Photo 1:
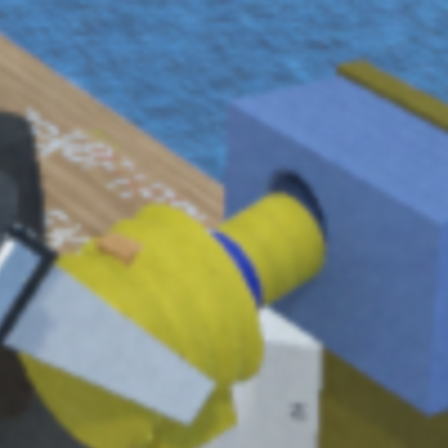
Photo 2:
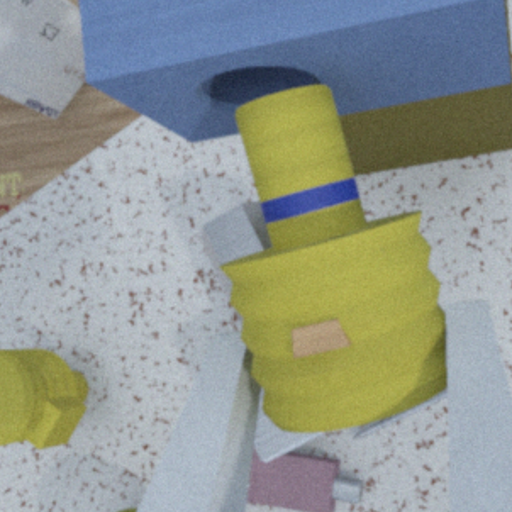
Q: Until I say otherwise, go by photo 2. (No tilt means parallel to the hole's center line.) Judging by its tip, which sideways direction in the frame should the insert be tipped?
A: Right
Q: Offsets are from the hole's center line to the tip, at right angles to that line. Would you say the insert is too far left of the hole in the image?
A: No
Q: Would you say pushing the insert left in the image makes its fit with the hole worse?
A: No
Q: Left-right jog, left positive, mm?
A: 3.1 mm
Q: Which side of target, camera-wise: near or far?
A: Near.
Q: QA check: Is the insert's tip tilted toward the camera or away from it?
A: The tip is tilted 12° toward the camera.
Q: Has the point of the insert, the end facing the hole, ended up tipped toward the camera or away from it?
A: Toward the camera
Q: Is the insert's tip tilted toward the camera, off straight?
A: Yes.
